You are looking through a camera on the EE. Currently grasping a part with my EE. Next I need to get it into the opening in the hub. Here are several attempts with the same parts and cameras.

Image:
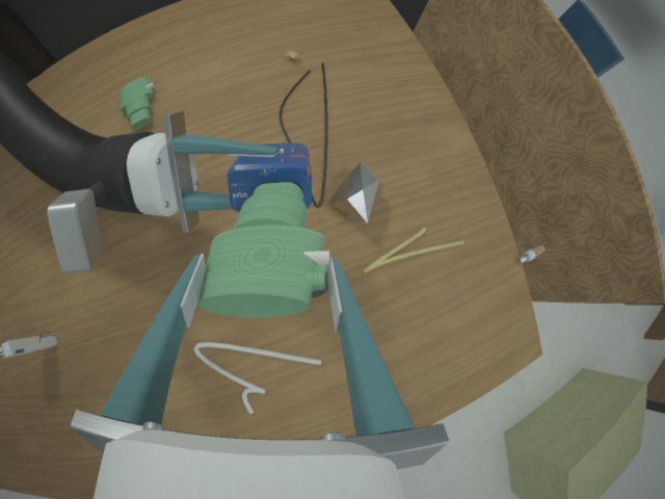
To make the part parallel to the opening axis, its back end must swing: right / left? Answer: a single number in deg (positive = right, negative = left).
4
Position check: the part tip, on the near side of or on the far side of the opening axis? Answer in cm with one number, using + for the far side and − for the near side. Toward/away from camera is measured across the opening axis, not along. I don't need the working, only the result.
-0.32
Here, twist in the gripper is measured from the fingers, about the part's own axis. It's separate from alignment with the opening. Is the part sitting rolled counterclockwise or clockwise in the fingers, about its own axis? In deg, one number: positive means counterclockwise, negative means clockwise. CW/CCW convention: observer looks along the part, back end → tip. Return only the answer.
9
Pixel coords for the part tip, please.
(278, 195)
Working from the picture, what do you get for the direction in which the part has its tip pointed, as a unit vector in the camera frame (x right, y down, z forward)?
[-0.01, -0.65, 0.76]
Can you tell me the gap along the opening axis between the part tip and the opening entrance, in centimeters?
0.84 cm

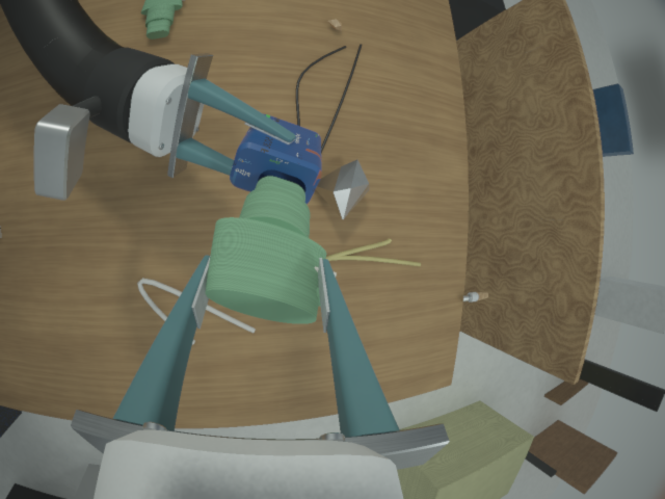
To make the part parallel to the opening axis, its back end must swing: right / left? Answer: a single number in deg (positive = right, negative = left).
0
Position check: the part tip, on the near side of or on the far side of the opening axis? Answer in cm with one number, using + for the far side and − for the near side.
0.01
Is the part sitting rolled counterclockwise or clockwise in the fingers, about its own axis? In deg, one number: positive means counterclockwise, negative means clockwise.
-17
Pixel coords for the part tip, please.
(280, 191)
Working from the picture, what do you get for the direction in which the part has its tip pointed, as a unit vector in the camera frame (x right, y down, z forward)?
[-0.04, -0.68, 0.73]
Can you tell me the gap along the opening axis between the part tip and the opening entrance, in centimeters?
0.63 cm

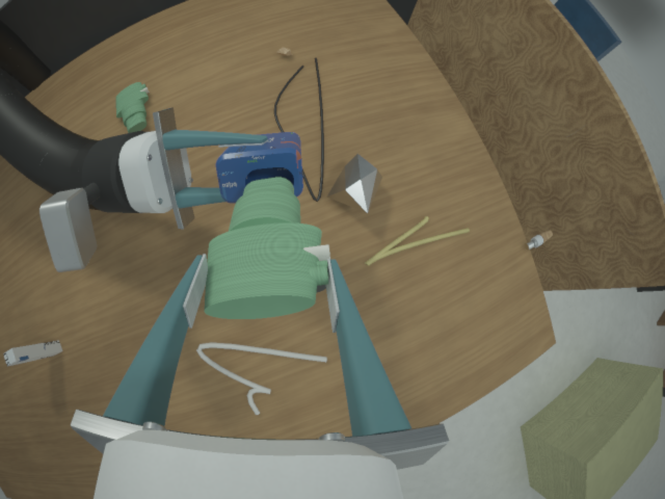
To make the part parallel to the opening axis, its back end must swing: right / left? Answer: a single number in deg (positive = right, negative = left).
-3
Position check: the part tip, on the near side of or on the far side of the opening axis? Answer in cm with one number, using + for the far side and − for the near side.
0.27
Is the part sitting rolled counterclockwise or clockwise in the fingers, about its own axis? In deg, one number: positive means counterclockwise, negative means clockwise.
11
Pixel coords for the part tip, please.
(268, 191)
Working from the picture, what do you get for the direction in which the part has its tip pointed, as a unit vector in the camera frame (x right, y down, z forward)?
[-0.10, -0.69, 0.72]
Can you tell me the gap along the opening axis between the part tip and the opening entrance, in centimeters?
0.74 cm

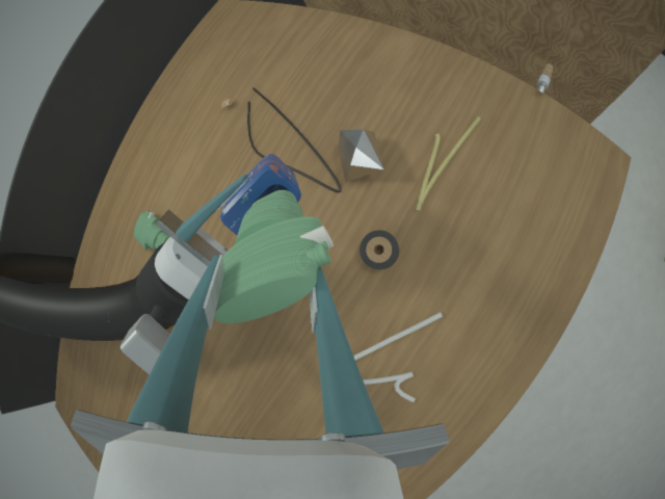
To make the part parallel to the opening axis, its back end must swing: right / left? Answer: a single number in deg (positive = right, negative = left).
4
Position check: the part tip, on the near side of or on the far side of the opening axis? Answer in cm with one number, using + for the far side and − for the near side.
-0.23
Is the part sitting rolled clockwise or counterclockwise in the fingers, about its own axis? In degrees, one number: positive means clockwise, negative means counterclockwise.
-30
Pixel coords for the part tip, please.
(273, 207)
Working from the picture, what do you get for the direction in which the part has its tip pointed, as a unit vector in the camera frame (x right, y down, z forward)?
[-0.11, -0.55, 0.83]
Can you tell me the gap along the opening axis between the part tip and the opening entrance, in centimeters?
1.27 cm

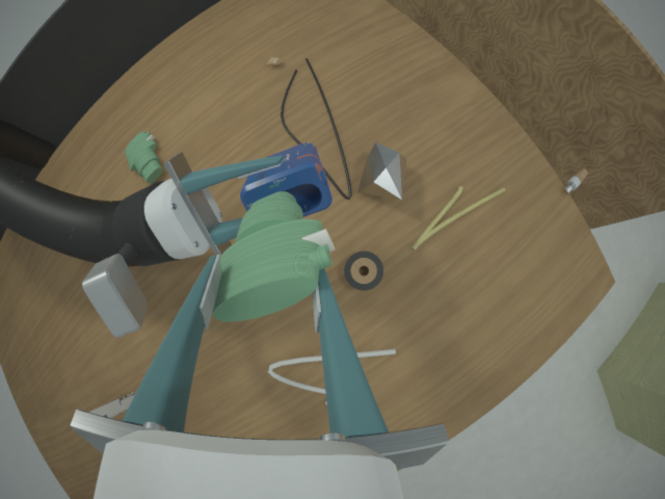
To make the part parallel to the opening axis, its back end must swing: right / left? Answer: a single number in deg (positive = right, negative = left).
0
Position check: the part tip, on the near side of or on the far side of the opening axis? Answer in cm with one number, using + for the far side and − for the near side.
0.55
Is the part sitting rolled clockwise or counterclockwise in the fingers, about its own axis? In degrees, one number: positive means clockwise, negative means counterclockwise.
-26
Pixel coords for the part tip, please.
(273, 208)
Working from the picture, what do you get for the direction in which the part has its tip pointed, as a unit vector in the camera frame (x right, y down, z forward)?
[-0.12, -0.54, 0.83]
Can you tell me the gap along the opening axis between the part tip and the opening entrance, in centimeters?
0.01 cm

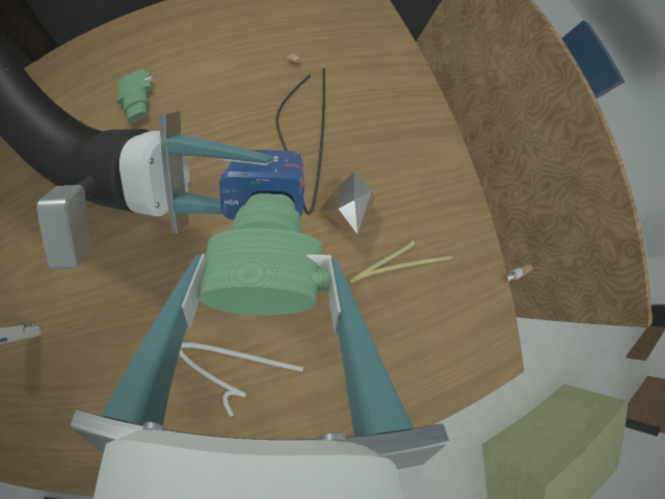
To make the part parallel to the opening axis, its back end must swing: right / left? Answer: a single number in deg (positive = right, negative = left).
0
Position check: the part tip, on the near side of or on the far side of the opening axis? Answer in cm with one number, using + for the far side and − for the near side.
0.00
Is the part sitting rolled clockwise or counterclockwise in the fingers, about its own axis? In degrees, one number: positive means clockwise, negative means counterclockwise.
0
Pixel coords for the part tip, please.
(270, 206)
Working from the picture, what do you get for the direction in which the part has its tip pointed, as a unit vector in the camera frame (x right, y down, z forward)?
[-0.11, -0.55, 0.83]
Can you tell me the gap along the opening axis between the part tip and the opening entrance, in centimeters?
0.36 cm
